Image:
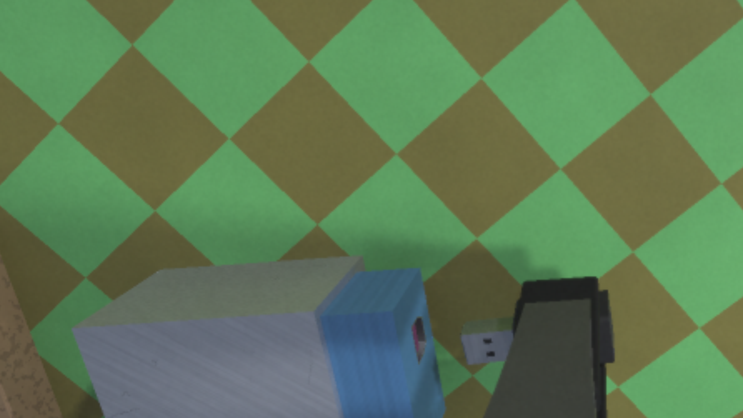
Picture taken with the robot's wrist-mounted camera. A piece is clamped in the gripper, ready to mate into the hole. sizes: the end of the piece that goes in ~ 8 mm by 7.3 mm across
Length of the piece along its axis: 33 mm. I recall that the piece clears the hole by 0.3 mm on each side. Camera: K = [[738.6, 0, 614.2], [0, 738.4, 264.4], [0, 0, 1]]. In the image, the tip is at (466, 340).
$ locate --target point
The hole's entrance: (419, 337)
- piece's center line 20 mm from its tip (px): (554, 331)
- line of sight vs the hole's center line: 74°
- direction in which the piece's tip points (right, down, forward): [-0.99, 0.11, 0.03]
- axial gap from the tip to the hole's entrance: 10.3 mm
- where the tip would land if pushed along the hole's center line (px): (420, 343)
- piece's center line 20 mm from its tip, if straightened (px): (554, 334)
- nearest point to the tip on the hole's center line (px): (465, 334)
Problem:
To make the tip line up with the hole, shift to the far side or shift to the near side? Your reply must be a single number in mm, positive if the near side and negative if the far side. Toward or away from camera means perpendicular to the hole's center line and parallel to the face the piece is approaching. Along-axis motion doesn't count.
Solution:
0.7
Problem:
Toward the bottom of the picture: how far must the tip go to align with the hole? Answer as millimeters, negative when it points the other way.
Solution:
-1.5
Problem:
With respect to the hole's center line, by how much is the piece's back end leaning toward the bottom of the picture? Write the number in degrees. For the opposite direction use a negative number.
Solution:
-2
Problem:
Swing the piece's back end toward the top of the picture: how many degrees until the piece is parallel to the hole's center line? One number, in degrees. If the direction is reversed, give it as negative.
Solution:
-2
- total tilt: 2°
